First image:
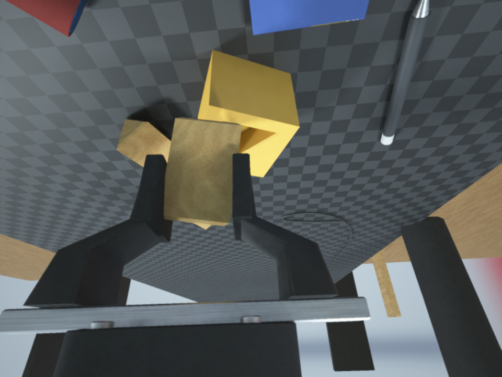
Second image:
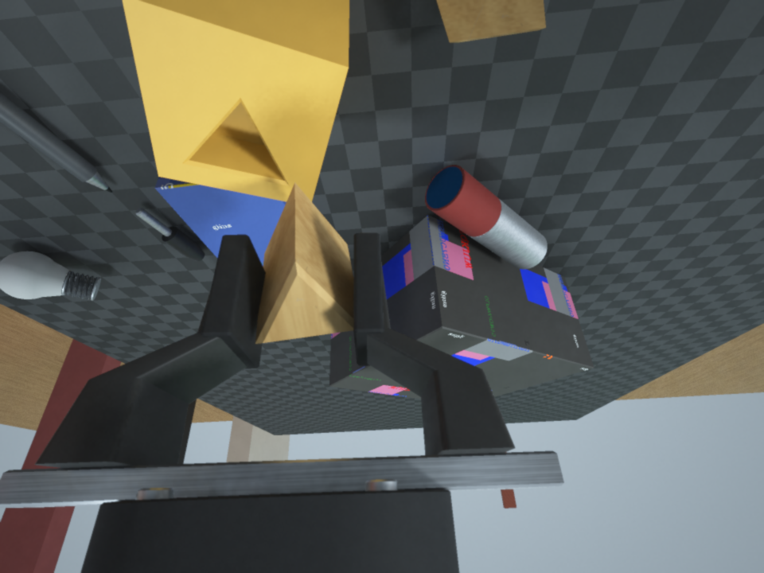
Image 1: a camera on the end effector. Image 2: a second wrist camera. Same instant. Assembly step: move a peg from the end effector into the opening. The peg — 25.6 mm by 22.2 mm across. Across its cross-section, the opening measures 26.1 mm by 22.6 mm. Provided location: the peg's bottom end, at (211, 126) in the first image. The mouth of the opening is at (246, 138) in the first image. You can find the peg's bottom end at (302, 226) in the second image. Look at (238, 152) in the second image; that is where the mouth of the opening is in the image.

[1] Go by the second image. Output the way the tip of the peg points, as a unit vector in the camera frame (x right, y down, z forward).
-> [-0.17, -0.63, 0.75]

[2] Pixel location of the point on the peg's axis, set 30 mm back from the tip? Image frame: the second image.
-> (305, 290)

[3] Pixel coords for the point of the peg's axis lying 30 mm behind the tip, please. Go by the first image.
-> (201, 198)

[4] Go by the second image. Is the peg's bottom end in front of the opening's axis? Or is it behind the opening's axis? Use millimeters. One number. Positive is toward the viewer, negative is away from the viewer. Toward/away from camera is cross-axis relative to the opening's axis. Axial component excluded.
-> -13.6

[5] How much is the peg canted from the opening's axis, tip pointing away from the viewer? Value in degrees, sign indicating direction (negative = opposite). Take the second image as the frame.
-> +21

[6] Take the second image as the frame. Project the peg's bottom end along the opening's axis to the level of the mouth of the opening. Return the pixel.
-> (304, 201)

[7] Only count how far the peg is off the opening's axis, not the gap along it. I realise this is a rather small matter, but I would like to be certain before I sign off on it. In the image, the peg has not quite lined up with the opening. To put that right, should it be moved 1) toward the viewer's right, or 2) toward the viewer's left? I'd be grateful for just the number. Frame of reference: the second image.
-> 2

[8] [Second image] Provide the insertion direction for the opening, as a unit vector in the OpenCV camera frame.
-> [-0.04, -0.86, 0.50]

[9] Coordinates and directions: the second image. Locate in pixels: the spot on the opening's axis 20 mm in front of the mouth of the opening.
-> (226, 209)

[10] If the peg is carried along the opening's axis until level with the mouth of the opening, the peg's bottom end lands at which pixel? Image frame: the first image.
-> (212, 109)

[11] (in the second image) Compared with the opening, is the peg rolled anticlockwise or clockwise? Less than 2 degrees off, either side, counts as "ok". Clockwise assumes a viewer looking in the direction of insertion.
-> anticlockwise

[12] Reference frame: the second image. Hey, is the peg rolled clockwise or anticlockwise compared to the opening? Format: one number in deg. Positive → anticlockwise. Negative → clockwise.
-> +18

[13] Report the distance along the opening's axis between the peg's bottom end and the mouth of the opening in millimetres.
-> 10.0 mm

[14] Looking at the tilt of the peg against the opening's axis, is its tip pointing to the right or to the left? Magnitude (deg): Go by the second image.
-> left, 1 degree

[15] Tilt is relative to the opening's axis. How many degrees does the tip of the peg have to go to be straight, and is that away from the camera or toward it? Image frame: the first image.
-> 20°, away from the camera

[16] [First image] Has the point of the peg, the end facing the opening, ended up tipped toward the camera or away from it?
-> Toward the camera
